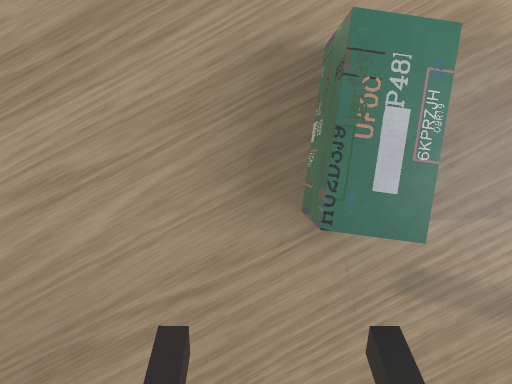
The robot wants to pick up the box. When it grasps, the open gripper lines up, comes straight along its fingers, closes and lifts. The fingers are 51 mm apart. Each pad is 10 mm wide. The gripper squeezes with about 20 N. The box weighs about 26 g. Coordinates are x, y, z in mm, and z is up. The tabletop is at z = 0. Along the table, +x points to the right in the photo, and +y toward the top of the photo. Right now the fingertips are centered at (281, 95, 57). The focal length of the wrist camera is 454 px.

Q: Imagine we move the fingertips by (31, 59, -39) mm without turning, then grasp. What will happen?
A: It's held firmly, and lifts cleanly.

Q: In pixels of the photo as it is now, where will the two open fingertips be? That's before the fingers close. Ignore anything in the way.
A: (287, 136) and (425, 138)

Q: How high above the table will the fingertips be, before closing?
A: 18 mm
